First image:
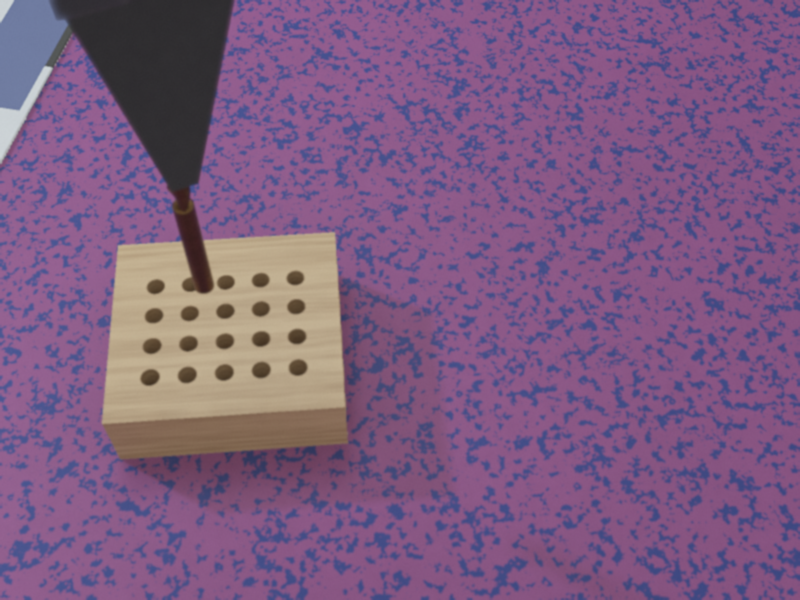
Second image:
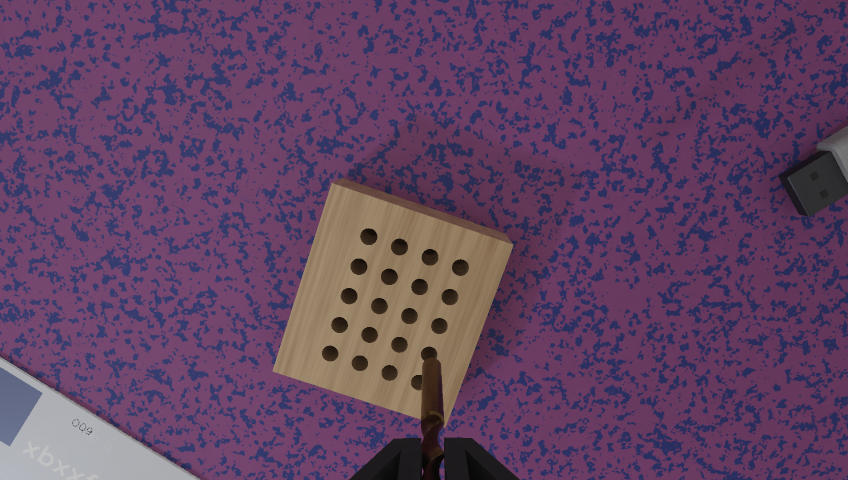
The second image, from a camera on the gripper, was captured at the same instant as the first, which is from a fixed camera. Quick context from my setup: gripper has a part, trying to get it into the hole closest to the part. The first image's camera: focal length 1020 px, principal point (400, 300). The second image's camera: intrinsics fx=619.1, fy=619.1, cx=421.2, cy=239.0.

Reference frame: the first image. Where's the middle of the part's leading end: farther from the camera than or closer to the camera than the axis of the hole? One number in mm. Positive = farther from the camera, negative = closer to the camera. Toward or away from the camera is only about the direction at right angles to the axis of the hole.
+2

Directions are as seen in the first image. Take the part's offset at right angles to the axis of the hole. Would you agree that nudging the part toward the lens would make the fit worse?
No

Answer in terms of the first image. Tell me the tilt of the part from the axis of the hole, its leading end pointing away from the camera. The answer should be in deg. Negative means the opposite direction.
0

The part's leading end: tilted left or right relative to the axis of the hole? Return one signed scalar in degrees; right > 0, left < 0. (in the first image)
0

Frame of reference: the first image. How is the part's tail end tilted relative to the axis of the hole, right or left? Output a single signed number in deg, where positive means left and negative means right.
0
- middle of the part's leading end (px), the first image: (204, 287)
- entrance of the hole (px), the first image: (224, 372)
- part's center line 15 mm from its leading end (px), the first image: (191, 238)
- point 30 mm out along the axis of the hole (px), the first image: (202, 290)
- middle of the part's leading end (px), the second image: (431, 366)
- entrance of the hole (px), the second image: (439, 326)
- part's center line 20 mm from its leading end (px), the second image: (432, 410)
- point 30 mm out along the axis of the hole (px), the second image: (442, 373)
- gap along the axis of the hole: 28 mm
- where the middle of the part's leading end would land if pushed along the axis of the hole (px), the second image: (431, 322)
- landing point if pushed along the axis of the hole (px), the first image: (225, 363)

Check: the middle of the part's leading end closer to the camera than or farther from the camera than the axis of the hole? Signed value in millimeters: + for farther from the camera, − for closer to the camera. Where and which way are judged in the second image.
-1

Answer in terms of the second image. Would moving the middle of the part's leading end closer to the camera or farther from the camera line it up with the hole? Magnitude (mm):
1 mm farther
